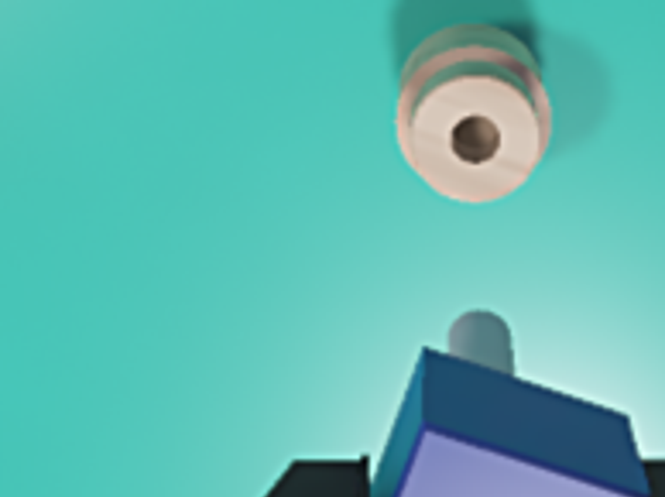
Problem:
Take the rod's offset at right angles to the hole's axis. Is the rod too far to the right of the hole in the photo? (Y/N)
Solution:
N

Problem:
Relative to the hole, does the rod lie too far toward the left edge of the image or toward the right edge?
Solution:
It lies too far toward the left edge.

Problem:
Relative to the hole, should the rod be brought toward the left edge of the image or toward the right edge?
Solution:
It should be brought toward the right edge.

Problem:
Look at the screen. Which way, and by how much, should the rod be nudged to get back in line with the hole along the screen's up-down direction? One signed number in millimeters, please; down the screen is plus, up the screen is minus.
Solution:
+5 mm
